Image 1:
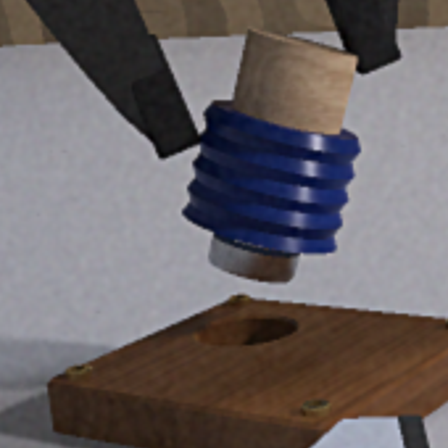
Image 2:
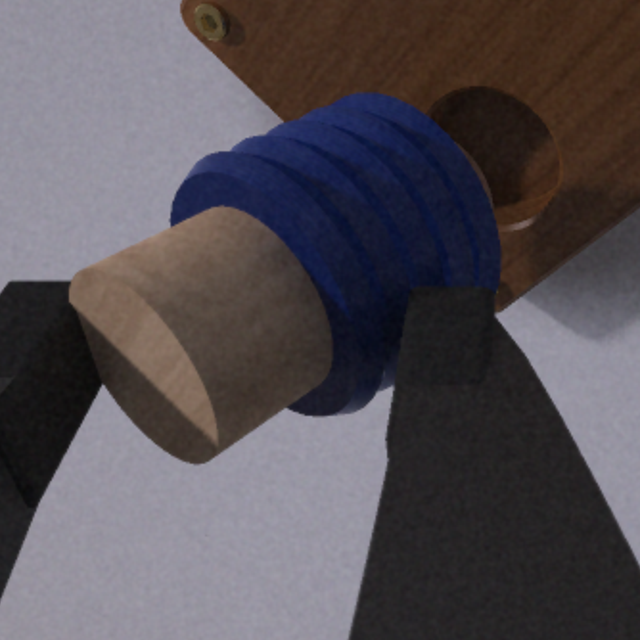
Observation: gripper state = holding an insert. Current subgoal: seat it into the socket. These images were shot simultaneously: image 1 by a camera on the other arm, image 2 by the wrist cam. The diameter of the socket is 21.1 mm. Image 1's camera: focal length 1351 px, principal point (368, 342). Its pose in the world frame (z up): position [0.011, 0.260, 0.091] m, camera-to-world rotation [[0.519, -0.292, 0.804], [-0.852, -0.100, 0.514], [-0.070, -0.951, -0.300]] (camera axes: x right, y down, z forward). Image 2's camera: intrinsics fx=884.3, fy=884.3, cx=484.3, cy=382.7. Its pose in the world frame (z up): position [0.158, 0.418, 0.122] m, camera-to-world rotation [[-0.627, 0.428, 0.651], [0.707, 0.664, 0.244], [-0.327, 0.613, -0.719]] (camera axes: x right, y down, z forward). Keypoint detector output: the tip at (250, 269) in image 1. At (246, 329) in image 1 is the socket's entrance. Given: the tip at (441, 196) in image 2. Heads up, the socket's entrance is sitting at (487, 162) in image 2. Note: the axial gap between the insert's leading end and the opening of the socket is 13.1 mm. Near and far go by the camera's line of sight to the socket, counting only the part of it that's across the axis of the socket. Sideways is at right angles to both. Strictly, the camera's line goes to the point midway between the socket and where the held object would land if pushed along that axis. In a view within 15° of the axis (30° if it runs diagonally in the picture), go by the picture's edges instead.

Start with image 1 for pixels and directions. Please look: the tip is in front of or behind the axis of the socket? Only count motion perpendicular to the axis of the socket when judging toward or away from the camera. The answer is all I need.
in front

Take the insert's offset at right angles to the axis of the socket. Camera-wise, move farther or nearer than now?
Farther

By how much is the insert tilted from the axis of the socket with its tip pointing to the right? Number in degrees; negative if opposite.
-18

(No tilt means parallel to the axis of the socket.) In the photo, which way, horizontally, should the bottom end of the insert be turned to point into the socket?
Right
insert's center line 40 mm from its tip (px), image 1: (294, 79)

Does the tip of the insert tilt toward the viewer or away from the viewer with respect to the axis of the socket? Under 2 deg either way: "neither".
neither
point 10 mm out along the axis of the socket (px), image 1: (241, 283)
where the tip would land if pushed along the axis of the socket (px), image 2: (474, 154)
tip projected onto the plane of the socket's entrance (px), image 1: (256, 329)
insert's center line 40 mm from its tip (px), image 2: (201, 336)
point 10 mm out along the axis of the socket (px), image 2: (464, 194)
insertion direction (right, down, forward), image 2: [0.33, -0.61, 0.72]
